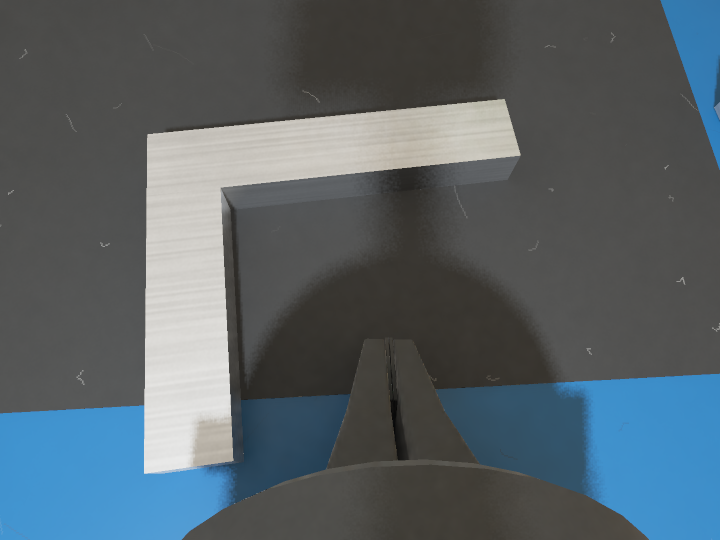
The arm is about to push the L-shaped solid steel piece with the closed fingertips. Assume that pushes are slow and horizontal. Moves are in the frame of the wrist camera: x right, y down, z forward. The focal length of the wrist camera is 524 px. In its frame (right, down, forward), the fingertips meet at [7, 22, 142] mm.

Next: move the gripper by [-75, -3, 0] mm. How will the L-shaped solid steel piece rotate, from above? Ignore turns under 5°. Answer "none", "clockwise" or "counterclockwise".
clockwise

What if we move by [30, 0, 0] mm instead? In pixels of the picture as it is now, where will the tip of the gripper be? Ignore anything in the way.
[500, 352]

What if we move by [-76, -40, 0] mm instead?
[108, 205]

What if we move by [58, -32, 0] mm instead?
[600, 236]
